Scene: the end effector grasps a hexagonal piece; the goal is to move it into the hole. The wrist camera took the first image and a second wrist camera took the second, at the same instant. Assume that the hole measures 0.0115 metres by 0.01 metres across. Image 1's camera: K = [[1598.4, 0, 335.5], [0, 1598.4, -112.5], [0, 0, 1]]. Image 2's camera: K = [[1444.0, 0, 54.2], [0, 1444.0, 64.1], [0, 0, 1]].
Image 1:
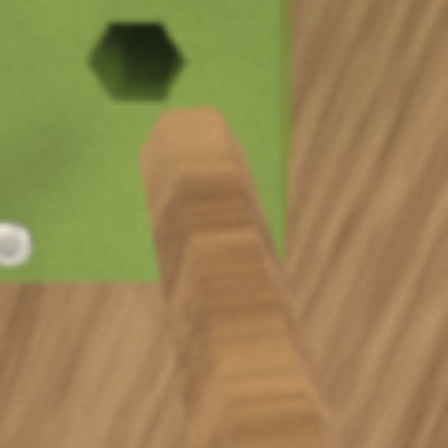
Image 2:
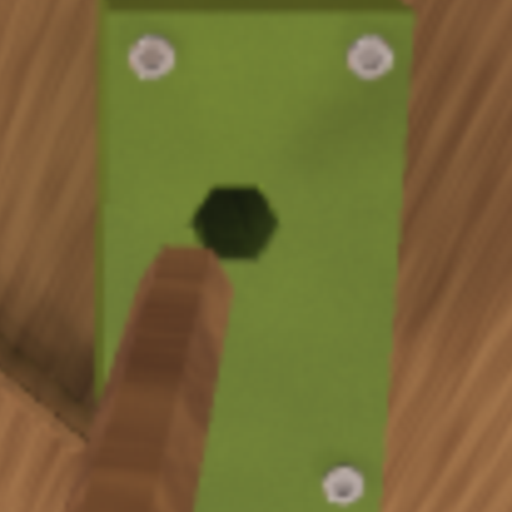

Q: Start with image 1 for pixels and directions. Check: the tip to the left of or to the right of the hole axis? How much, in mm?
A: right, 8.0 mm
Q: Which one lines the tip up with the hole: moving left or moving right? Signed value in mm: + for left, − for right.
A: 8.0
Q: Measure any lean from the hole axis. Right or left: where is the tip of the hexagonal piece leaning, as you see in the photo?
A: left
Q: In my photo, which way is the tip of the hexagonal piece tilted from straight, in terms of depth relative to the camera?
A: Away from the camera
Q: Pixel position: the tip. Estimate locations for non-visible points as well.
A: (190, 148)
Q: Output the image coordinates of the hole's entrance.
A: (136, 64)
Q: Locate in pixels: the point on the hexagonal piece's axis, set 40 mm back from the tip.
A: (242, 353)
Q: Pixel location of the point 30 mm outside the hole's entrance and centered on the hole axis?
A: (99, 178)
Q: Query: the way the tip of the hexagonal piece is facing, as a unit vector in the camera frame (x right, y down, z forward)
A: [-0.19, -0.26, 0.95]
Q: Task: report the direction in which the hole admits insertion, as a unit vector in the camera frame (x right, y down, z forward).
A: [0.00, -0.27, 0.96]
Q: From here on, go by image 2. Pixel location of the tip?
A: (186, 282)
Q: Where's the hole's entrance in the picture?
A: (234, 224)
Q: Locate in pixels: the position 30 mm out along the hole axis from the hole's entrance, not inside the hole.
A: (268, 327)
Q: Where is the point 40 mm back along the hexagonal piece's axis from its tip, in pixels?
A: (139, 468)
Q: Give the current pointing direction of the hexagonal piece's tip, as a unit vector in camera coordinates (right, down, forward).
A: [0.19, -0.27, 0.94]
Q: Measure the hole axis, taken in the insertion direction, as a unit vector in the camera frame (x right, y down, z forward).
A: [0.00, -0.27, 0.96]
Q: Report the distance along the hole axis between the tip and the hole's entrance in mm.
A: 20.6 mm
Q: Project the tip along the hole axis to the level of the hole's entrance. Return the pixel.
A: (172, 216)
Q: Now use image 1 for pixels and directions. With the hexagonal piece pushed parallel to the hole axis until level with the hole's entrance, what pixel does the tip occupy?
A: (205, 73)
